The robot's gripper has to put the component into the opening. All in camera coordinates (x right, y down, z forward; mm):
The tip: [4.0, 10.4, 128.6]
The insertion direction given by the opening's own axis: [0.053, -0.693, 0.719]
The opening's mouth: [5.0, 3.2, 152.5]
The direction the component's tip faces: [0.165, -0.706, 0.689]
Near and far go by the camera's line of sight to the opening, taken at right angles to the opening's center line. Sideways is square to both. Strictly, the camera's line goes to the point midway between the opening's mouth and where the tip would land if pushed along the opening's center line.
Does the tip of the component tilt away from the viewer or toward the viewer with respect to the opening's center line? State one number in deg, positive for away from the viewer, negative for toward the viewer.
-2
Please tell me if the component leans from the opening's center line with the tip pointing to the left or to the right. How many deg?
Right, 6°
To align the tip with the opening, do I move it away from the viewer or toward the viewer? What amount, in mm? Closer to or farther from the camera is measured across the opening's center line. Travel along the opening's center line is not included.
Away, 11.4 mm
